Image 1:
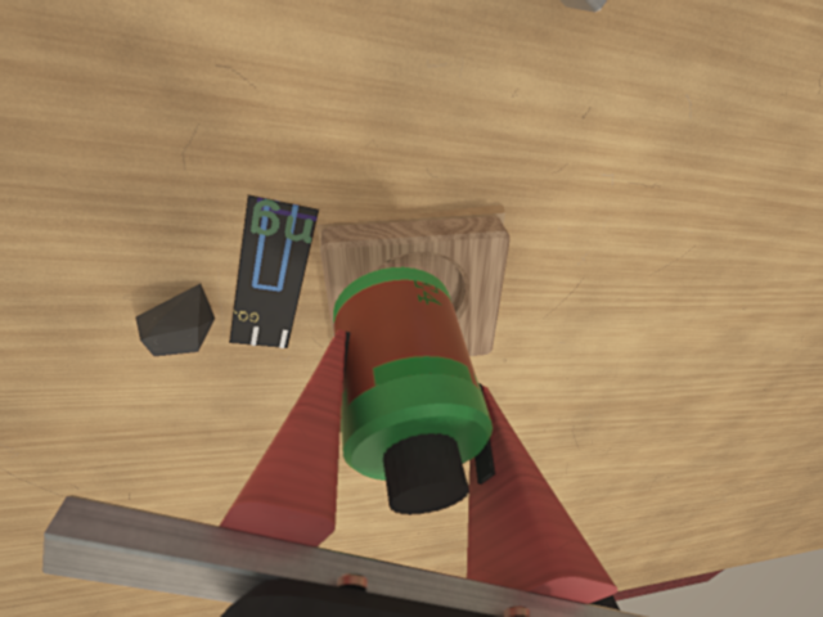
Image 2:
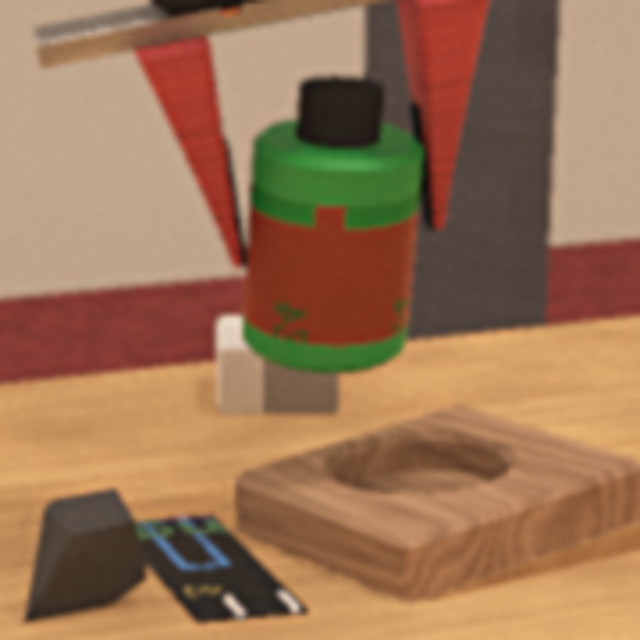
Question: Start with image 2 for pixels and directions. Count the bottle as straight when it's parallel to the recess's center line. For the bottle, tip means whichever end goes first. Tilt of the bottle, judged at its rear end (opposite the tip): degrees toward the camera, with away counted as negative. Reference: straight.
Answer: 4°
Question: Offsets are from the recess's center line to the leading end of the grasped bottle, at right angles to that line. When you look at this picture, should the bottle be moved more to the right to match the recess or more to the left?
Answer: right
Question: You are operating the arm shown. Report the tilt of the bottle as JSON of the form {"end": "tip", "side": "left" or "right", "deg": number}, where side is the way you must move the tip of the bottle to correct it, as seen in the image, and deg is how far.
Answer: {"end": "tip", "side": "right", "deg": 7}
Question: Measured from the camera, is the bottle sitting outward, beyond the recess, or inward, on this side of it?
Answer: Outward
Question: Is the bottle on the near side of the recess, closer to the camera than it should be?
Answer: No
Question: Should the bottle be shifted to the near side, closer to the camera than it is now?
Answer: Yes
